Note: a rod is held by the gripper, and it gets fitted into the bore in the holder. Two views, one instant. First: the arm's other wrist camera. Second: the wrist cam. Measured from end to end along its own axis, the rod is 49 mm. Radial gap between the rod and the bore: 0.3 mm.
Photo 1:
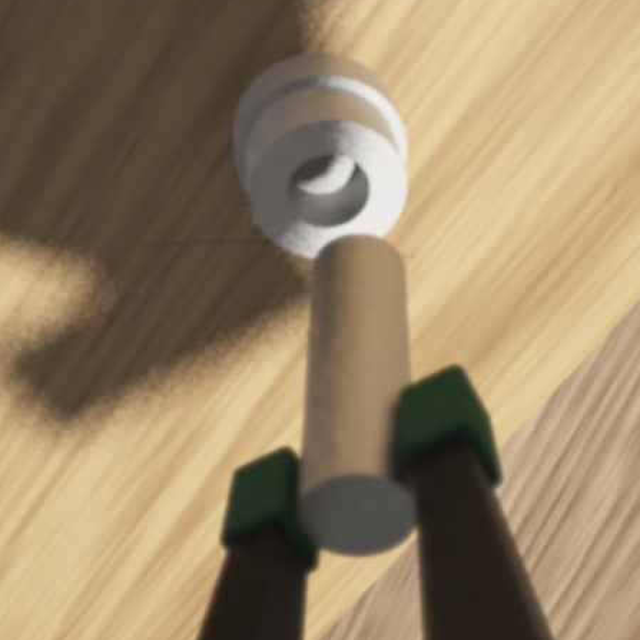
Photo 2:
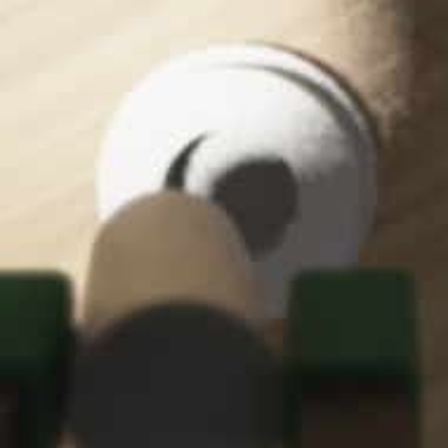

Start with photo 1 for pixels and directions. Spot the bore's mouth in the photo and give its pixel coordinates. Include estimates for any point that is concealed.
[328, 192]
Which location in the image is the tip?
[358, 272]
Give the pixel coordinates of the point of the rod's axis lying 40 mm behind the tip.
[358, 463]
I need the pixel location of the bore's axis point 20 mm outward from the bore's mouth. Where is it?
[340, 255]
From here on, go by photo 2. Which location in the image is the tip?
[168, 266]
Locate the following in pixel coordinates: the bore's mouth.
[229, 197]
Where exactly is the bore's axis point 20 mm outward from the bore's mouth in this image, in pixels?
[214, 220]
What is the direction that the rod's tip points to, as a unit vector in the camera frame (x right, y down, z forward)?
[-0.11, -0.09, 0.99]
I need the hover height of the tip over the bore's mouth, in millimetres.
31.0 mm
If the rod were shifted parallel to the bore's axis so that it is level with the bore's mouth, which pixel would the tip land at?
[197, 224]
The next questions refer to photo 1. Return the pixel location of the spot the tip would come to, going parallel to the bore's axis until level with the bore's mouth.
[337, 170]
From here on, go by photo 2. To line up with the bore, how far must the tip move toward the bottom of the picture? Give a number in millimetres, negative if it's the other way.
-2.9
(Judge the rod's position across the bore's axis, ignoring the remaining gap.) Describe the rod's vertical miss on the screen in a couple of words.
Too far down
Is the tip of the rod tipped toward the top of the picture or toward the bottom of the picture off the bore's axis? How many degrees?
up, 2 deg
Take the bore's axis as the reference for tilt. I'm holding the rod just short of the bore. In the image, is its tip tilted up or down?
Up
